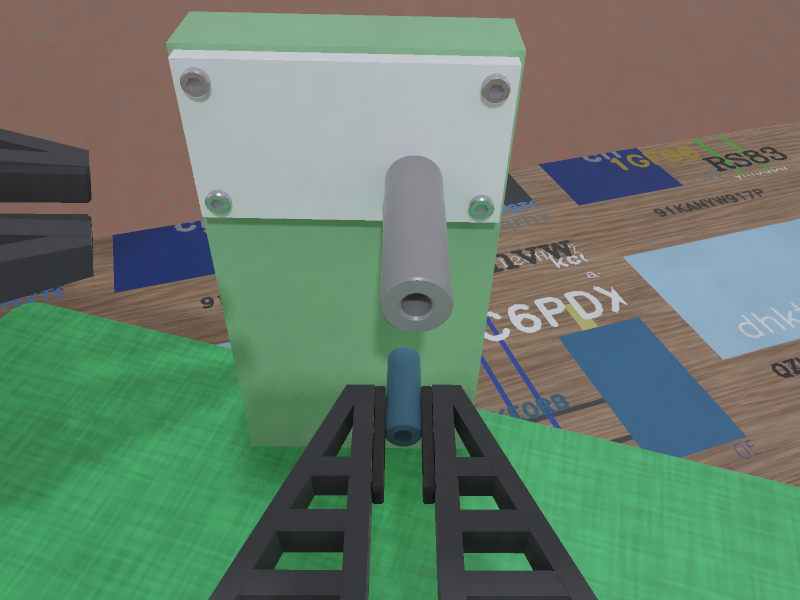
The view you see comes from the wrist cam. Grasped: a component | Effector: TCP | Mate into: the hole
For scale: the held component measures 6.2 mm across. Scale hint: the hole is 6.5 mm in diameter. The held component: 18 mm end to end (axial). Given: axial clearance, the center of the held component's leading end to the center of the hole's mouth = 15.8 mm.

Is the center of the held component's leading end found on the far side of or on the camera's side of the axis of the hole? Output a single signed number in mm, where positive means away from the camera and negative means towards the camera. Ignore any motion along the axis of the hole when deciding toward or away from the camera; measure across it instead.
-1.2

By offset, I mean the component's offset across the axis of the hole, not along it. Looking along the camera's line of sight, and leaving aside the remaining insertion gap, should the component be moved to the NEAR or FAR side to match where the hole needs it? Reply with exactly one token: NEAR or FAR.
FAR

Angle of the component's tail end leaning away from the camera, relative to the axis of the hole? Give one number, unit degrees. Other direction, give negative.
0

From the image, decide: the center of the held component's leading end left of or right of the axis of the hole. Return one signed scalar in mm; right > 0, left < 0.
-2.6

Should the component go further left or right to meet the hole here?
right

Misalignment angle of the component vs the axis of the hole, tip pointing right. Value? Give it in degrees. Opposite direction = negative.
0
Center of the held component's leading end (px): (404, 358)
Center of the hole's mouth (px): (416, 307)
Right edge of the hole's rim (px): (432, 306)
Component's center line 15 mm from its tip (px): (403, 423)
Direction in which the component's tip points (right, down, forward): [0.01, -0.66, 0.75]
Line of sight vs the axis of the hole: 42°
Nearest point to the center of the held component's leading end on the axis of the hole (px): (417, 363)
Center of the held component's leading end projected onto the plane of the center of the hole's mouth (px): (404, 303)
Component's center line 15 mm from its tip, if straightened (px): (404, 423)
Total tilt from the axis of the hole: 0°
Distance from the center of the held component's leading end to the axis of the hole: 2.8 mm
